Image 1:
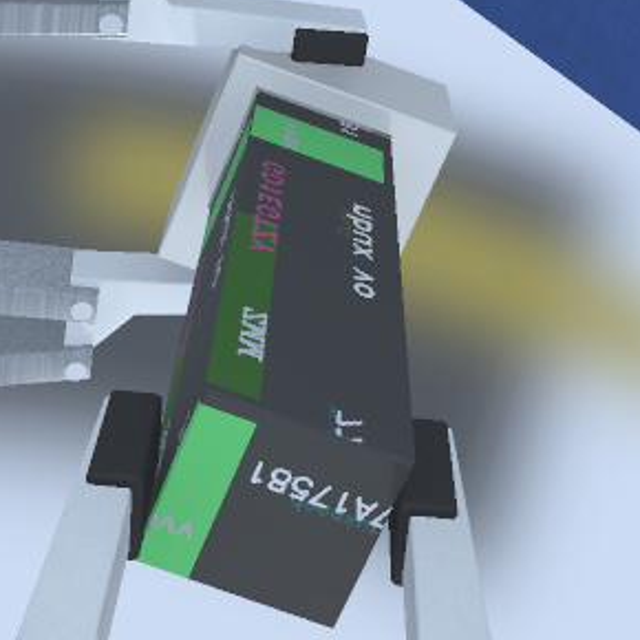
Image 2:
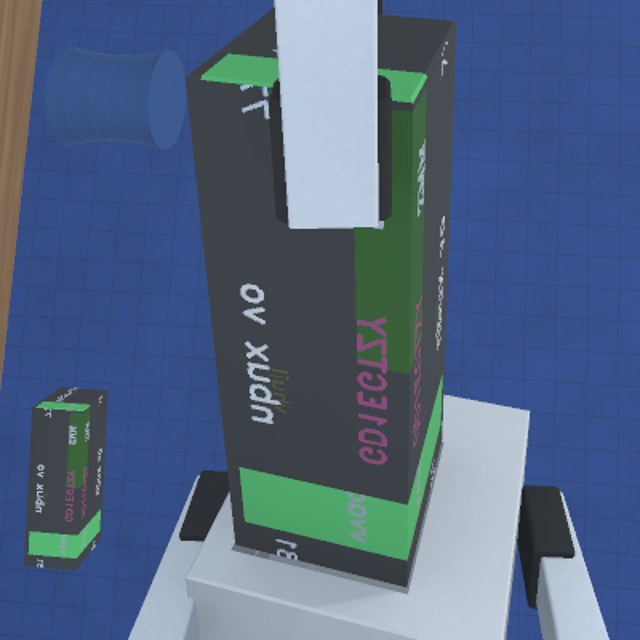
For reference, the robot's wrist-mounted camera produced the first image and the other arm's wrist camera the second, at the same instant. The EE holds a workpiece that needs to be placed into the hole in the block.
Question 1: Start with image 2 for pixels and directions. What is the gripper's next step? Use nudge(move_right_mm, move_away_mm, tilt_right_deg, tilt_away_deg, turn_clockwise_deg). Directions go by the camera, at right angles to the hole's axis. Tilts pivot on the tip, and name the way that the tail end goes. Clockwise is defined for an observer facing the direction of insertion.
nudge(-0.2, -0.2, 0, 1, 0)
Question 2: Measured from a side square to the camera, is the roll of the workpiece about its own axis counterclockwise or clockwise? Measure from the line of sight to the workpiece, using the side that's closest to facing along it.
Clockwise
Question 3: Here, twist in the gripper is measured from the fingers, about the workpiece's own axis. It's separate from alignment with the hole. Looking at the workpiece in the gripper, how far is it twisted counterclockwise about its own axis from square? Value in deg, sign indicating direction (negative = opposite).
-17
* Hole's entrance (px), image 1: (298, 172)
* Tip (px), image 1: (299, 173)
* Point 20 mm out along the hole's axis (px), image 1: (294, 231)
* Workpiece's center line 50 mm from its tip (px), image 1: (284, 348)
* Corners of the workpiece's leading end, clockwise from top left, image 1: (258, 89), (390, 138), (339, 254), (210, 207)
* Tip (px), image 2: (346, 489)
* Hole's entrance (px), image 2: (345, 492)
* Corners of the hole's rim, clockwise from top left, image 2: (296, 411), (443, 442), (407, 594), (231, 550)
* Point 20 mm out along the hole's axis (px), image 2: (343, 400)
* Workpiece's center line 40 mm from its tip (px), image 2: (340, 296)
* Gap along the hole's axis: 0.3 mm
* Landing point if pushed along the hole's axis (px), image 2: (346, 491)
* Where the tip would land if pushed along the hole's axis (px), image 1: (299, 172)
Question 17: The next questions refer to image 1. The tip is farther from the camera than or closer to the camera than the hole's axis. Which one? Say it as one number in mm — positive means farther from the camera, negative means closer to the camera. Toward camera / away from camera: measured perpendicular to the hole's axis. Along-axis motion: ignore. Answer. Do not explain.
0.1
